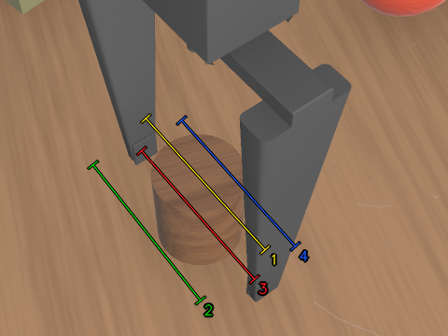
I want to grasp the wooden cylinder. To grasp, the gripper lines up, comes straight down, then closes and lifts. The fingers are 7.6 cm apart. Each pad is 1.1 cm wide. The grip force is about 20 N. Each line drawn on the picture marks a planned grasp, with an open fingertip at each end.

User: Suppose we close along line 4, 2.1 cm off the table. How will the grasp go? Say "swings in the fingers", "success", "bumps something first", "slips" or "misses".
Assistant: slips
